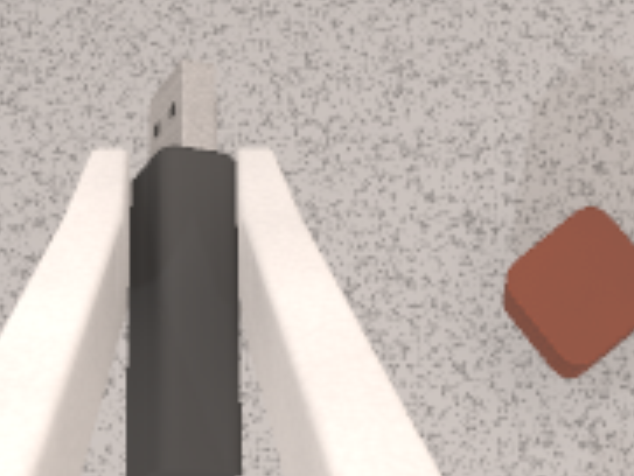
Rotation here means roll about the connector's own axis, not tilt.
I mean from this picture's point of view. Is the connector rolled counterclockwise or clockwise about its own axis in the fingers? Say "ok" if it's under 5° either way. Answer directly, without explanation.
Clockwise
